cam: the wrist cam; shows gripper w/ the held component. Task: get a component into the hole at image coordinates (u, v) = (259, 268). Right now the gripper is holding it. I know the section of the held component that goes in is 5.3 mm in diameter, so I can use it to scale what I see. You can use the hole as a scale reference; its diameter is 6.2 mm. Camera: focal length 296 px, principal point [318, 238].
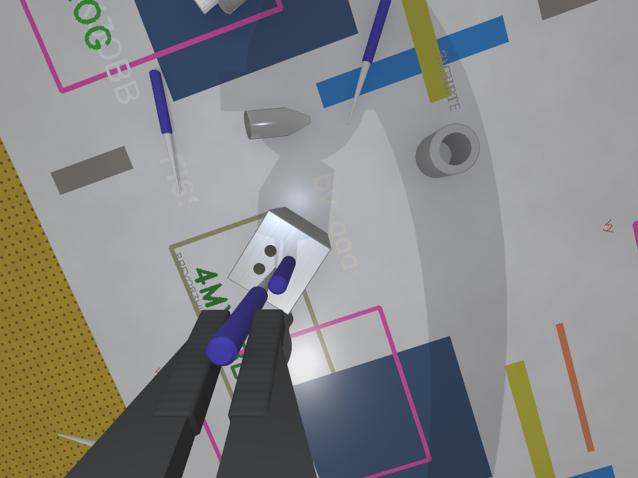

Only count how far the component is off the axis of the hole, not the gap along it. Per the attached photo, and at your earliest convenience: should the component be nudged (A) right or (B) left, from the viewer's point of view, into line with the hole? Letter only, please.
B

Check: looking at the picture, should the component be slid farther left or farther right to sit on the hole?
Farther left
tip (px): [275, 268]
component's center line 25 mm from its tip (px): [266, 281]
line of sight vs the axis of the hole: 17 deg
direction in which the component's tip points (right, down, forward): [0.00, -0.13, 0.99]
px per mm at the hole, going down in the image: 1.9
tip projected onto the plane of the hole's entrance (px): [275, 268]
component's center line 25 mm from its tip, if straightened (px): [266, 281]
